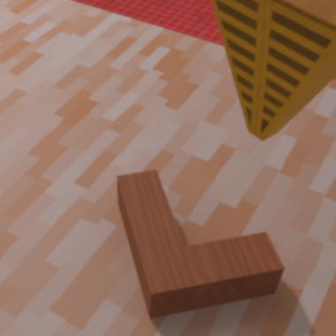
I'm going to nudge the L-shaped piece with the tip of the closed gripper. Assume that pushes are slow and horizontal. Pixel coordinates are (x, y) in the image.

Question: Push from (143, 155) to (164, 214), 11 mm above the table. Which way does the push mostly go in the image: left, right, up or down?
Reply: down

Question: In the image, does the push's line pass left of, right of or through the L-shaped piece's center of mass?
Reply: Through it

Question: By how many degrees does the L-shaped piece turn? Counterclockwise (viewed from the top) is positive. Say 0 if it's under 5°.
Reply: 0
